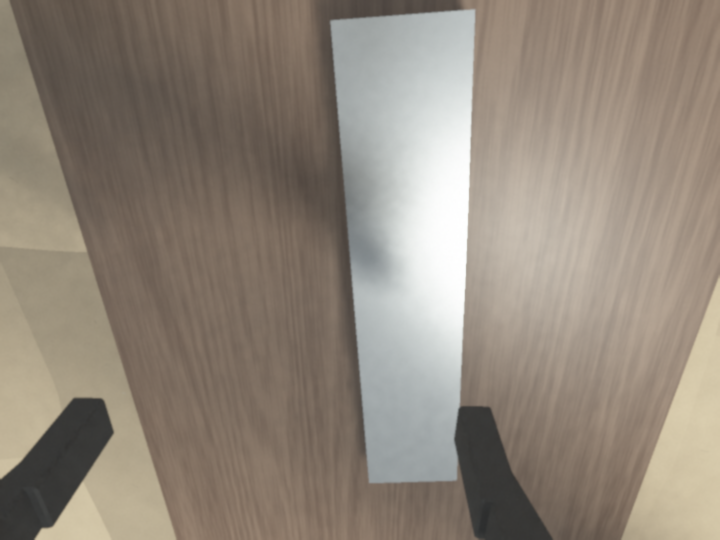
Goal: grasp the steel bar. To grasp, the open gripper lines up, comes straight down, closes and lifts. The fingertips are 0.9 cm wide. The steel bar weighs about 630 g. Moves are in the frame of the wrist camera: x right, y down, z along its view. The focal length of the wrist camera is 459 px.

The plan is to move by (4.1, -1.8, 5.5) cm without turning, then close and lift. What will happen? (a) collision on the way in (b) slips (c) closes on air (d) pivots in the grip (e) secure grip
e

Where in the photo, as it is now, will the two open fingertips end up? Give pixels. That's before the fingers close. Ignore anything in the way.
(300, 321) and (535, 326)
